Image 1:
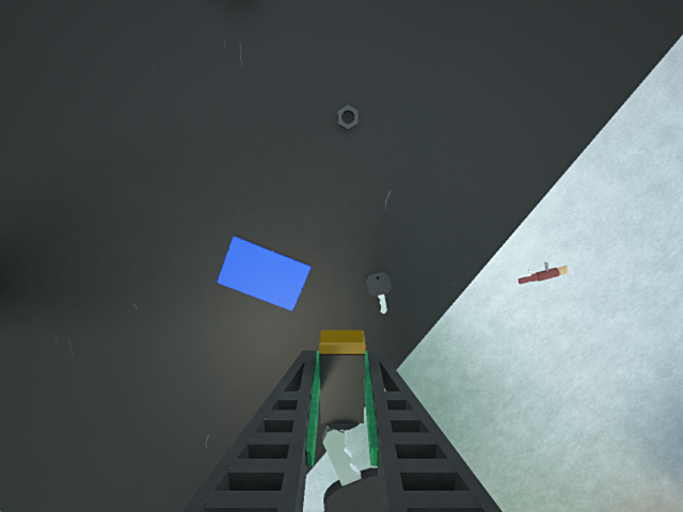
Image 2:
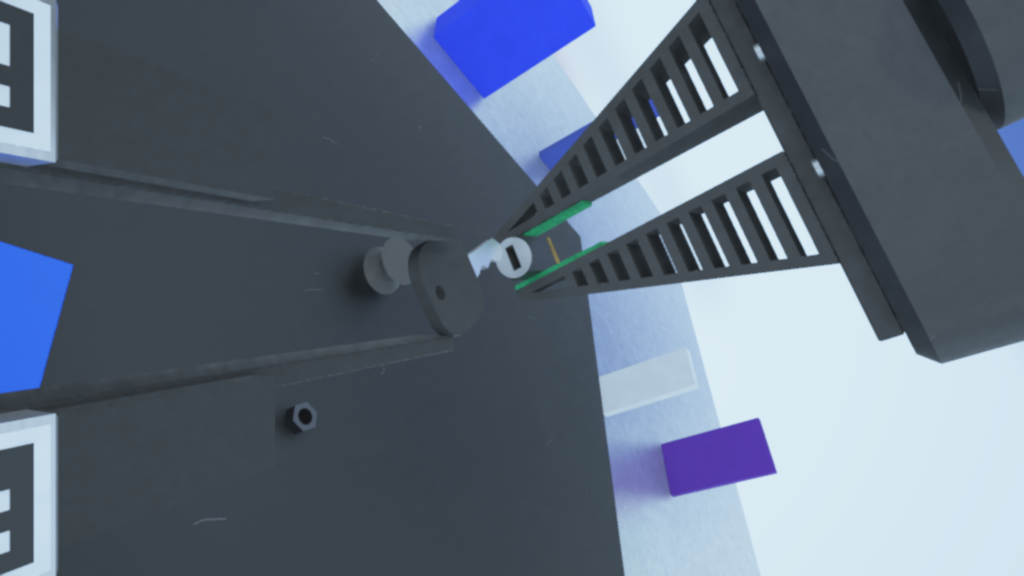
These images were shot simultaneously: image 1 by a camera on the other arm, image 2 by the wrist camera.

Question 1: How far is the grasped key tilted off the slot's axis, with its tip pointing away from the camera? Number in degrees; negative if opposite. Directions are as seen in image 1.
-0.6
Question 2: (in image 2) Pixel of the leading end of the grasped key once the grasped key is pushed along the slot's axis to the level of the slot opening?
(506, 248)
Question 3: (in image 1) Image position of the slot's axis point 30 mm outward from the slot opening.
(342, 486)
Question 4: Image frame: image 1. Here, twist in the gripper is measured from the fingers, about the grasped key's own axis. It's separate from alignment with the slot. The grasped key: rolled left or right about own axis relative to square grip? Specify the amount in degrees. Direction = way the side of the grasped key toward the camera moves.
Left, 15.9°
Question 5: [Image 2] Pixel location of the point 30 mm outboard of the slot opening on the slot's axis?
(464, 256)
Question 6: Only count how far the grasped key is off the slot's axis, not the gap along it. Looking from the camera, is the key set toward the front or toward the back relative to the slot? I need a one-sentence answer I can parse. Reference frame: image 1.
It is set toward the back.
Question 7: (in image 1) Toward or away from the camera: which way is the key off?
Away from the camera
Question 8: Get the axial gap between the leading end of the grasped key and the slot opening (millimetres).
6.4 mm
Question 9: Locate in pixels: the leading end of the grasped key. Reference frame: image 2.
(497, 247)
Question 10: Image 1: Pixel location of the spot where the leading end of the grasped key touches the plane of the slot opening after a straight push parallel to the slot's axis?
(330, 411)
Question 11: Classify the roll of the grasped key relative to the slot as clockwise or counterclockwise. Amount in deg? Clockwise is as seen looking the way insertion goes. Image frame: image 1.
Clockwise, 8.7°
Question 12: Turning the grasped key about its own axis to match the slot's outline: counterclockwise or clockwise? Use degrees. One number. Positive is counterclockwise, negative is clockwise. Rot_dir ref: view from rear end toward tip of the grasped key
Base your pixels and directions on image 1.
8.7
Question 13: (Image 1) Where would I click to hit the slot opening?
(342, 414)
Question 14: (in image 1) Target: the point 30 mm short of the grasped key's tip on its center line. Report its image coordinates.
(358, 493)
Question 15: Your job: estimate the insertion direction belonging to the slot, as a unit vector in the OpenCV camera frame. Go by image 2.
[0.47, -0.04, 0.88]
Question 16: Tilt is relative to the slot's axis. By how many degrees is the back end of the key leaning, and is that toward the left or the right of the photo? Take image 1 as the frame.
18.6°, toward the right.
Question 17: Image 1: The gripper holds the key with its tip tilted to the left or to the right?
The tip is tilted to the left.
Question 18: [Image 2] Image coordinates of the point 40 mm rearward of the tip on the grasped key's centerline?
(441, 289)
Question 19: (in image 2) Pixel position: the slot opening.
(513, 257)
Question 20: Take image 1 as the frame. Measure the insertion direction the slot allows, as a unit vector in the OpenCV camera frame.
[0.00, -0.96, -0.28]
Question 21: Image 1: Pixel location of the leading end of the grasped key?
(330, 428)
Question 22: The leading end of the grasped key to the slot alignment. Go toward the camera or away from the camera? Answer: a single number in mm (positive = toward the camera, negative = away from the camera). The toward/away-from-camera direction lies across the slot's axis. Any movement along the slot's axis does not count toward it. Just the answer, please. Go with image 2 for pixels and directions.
2.6
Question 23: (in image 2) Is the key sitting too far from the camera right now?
Yes
